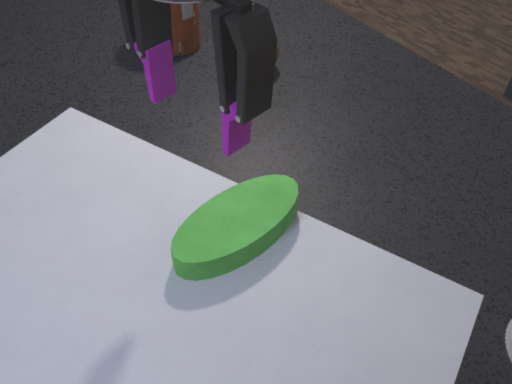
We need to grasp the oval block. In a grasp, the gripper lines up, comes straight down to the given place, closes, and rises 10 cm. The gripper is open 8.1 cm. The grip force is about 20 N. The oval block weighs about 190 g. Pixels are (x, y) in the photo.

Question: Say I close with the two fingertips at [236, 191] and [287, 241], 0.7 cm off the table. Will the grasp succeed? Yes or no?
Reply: Yes
